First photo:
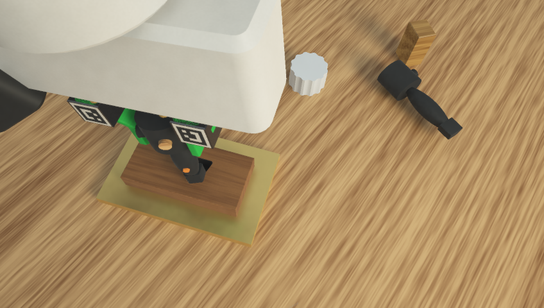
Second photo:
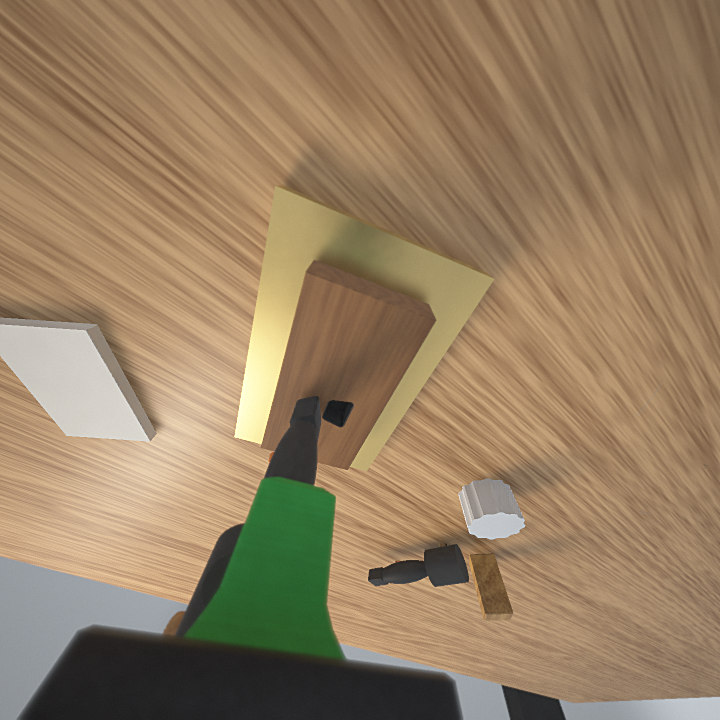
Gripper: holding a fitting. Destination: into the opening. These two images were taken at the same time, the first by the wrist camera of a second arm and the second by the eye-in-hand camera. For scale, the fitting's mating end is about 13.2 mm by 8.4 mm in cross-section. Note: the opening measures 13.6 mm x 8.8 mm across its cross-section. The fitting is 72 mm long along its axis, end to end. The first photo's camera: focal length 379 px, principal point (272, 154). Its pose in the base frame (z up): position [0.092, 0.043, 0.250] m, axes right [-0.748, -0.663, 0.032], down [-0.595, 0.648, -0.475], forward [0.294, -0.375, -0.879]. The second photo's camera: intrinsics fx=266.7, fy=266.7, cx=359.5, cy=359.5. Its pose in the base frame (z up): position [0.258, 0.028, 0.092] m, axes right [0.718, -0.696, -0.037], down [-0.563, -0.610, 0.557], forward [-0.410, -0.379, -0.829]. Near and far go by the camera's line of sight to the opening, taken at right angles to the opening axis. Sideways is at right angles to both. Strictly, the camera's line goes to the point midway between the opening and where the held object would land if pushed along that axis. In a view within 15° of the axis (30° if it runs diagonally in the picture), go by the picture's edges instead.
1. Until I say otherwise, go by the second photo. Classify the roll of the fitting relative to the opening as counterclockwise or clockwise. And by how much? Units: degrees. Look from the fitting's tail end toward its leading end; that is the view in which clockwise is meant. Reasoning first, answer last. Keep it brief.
Across its leading end, its midline runs from (298, 409) to (320, 409)
Matched to the opening, that would run from (298, 406) to (319, 412)
So it's rolled about 21° counterclockwise
Answer: Counterclockwise, 21°
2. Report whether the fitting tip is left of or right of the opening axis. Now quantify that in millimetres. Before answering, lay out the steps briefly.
Leading end at (309, 409), opening at (337, 412)
Gap along the axis ≈ 1.4 mm
Pushed straight in, it lands at (309, 407)
Its miss has a component of 27.7 px left
Scale that way ≈ 2.68 px/mm
Offset = 27.7 / 2.68 = 10.3 mm
Answer: Left, 10.3 mm
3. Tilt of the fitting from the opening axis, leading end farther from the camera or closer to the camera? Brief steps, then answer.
If it were straight, the fitting would be seen about 46° from end-on
It's seen about 39° from end-on
Its tail end leans 46 - 39 = 7° closer to the camera, so its leading end points farther from the camera
Answer: Farther
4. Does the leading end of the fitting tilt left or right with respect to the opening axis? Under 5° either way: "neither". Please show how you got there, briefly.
Leading end at (309, 409)
20 mm back along its center line: (298, 451)
If it were straight, that would be at (296, 456)
The difference has a component of 0.8 px right
At about 3.32 px/mm, that's 0.8 / 3.32 = 0.2 mm
Its tail end leans asin(0.2 / 20) = 1° that way, so its leading end points left
Answer: neither
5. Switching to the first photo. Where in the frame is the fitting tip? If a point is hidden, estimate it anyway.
(196, 177)
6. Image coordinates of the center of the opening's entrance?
(200, 164)
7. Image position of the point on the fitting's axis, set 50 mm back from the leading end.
(173, 136)
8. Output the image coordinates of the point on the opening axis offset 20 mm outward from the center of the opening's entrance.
(196, 150)
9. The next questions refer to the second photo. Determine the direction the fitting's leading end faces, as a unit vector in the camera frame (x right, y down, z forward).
[0.00, -0.46, 0.89]
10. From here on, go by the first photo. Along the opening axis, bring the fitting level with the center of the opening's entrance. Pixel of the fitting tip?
(196, 178)
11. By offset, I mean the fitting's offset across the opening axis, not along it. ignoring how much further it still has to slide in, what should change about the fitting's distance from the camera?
make it farther
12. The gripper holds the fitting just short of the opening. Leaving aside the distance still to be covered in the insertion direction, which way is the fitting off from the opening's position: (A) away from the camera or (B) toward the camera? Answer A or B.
B
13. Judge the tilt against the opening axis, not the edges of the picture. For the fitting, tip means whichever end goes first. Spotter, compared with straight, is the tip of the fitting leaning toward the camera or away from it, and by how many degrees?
Toward the camera, 4°
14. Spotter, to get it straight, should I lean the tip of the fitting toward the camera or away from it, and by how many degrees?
Away from the camera, 4°
